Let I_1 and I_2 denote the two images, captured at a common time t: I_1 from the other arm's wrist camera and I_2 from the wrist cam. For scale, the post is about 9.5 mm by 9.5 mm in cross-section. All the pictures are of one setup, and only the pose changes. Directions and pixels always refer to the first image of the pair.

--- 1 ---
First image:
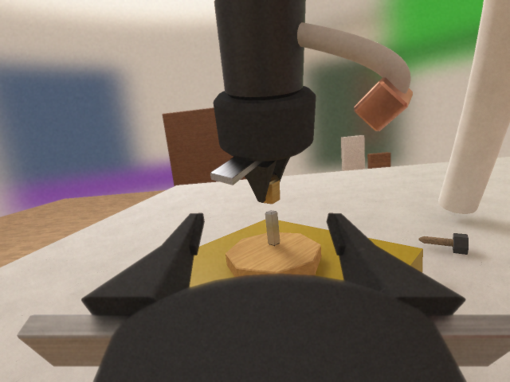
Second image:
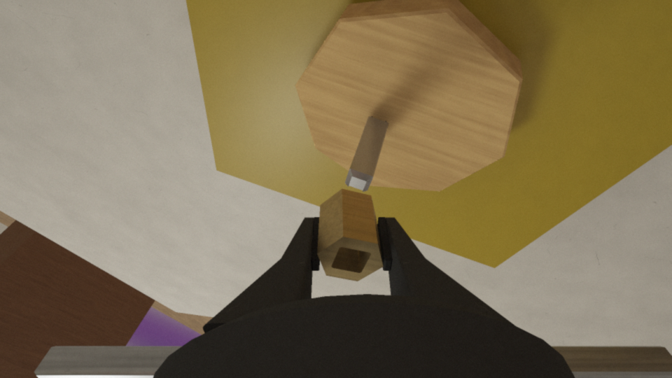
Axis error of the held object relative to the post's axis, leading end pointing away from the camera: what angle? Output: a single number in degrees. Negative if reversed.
21

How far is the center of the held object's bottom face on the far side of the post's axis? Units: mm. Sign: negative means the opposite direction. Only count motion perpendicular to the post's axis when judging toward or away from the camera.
0

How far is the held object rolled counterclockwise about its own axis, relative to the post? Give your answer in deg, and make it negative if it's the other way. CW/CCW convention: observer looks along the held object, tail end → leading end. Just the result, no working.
-4
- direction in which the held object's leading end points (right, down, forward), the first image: [0.06, 0.85, 0.53]

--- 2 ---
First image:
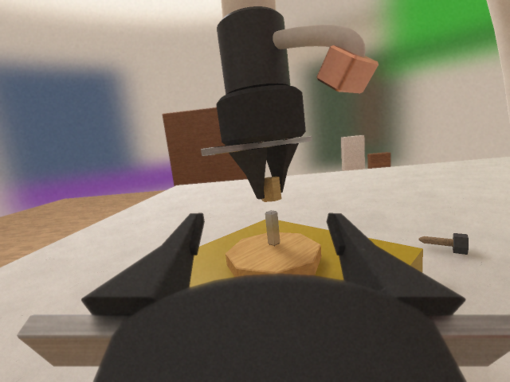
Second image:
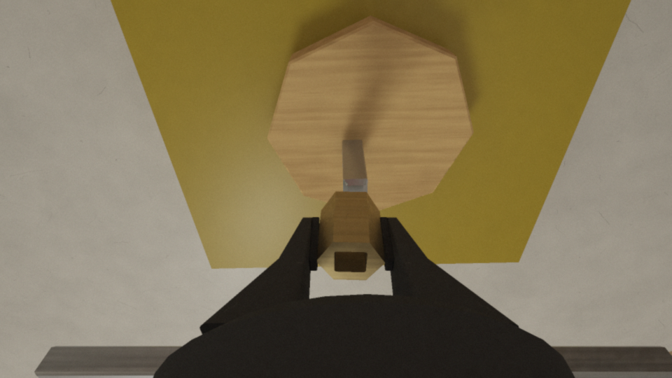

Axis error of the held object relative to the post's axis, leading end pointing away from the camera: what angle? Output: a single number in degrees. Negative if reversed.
-4

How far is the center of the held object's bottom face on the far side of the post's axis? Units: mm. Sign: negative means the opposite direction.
2

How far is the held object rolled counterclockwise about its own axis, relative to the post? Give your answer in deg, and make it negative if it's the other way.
-2
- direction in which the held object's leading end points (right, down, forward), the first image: [0.13, 0.98, 0.12]

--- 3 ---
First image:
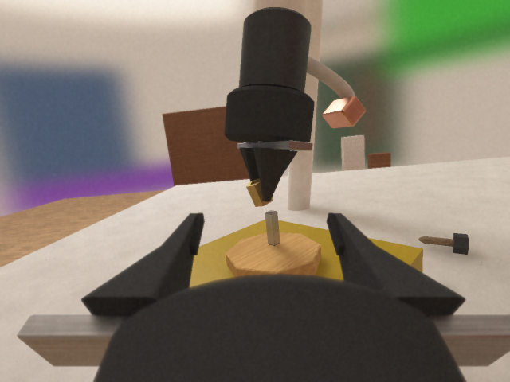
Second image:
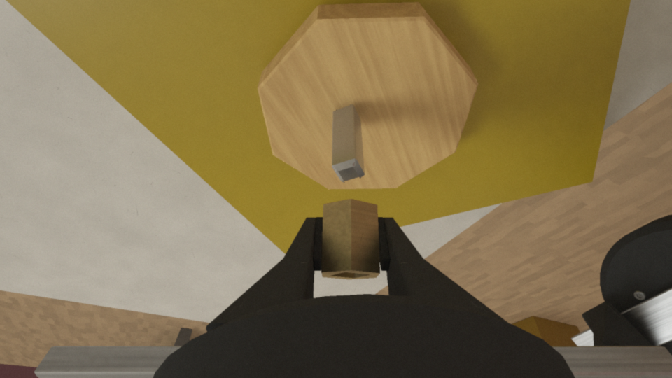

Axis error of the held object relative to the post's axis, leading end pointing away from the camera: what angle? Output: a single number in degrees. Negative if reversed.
7

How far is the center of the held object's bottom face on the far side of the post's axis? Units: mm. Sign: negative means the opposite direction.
-3

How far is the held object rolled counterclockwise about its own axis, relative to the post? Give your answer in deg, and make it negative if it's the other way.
36
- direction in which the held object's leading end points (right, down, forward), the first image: [0.39, 0.88, 0.28]
